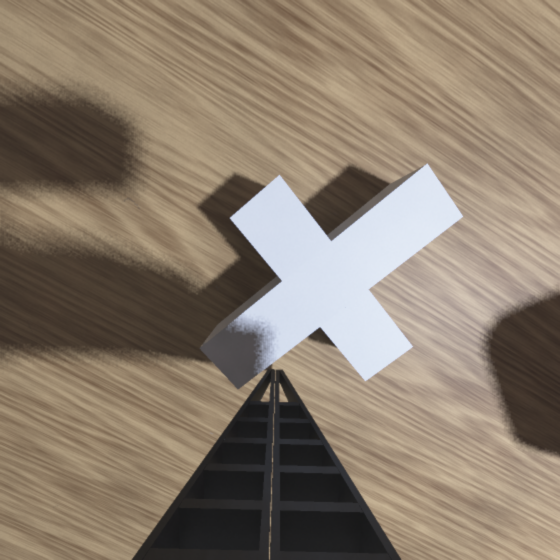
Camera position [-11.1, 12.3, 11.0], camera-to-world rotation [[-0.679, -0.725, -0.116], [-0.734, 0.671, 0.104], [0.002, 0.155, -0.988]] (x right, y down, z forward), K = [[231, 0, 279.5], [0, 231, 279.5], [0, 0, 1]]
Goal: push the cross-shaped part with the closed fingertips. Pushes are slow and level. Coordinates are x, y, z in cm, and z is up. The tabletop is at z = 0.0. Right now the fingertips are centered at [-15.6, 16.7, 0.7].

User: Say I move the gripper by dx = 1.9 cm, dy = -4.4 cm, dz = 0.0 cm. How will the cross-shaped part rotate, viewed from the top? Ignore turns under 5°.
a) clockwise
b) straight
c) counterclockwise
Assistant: b
